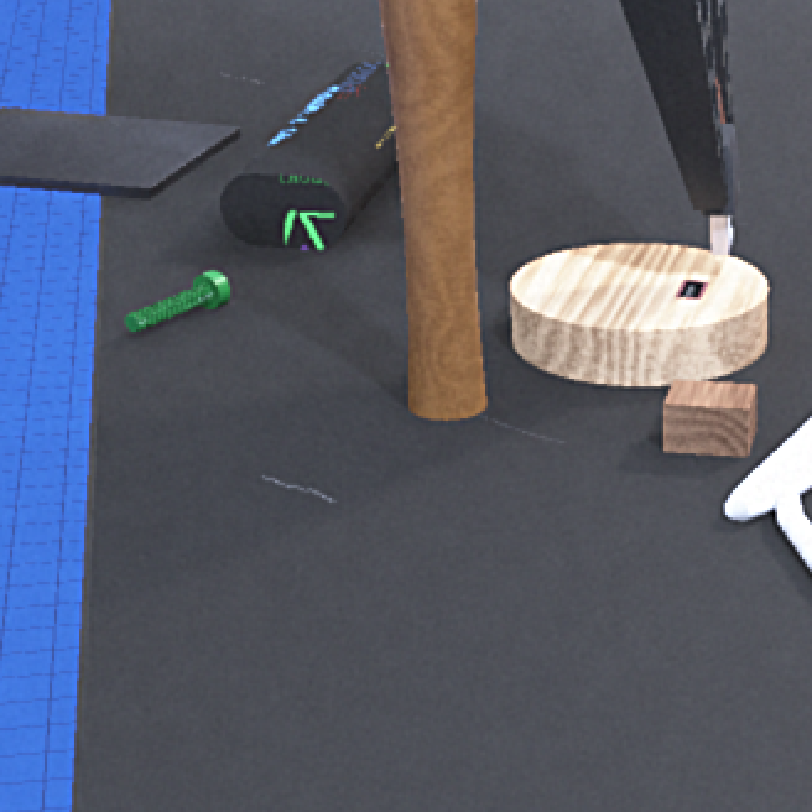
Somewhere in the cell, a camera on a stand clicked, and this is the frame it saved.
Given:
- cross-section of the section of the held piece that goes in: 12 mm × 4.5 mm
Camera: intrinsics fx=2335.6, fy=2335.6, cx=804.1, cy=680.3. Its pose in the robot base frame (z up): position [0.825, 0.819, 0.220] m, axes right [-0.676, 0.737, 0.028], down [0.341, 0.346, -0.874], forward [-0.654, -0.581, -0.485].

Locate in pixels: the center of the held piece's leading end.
(722, 247)
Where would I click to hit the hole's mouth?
(692, 289)
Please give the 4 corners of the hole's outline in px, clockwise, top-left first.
(686, 281), (705, 282), (697, 298), (679, 296)
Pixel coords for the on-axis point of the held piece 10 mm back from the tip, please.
(720, 211)
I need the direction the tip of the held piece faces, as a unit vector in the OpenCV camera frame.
[0.02, 0.83, 0.55]
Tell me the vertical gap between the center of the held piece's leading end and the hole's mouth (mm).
7.7
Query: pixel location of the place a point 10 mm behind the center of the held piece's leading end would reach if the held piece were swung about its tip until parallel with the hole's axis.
(722, 209)
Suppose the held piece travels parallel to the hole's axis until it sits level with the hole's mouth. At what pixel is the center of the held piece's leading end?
(721, 275)
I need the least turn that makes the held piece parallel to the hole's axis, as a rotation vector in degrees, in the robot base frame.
[1, -5, 0]
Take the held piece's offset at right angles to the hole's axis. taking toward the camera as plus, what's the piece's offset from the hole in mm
-11.4 mm
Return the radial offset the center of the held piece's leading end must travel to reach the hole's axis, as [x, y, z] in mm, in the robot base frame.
[13.6, 2.5, 0.0]
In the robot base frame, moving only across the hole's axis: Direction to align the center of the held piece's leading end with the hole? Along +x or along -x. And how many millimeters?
13.6 mm +x
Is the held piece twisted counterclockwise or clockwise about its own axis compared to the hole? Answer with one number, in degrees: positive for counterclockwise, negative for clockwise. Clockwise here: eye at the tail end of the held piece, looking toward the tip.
3
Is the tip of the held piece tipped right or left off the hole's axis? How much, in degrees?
3 deg right
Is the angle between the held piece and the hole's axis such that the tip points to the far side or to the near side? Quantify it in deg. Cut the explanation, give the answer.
5 deg to the far side
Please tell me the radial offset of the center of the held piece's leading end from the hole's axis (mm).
13.8
